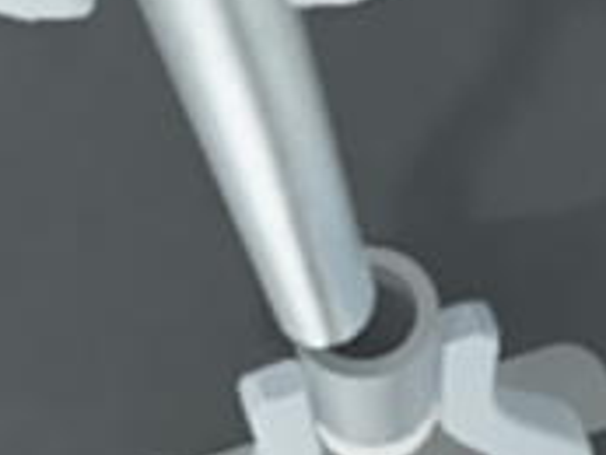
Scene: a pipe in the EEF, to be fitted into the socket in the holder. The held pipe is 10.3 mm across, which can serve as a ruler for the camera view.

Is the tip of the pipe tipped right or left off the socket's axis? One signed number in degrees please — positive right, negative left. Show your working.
Tip at (324, 300)
30 mm back along its center line: (257, 105)
If it were straight, that would be at (289, 98)
The difference has a component of 32.7 px left
At about 12.98 px/mm, that's 32.7 / 12.98 = 2.5 mm
Its rear end leans asin(2.5 / 30) = 5° that way, so its tip points right
Answer: 5
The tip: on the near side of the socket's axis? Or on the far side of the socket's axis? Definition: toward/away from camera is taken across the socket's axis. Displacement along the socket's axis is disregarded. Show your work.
Tip at (324, 300), socket at (364, 312)
Gap along the axis ≈ 5.4 mm
Pushed straight in, it lands at (329, 326)
Its miss has a component of 8.8 px to the near side
Scale that way ≈ 8.37 px/mm
Offset = 8.8 / 8.37 = 1.1 mm
Answer: Near side
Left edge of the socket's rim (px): (310, 320)
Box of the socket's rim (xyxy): [310, 264, 418, 361]
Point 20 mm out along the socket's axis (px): (351, 199)
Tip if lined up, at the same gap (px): (361, 285)
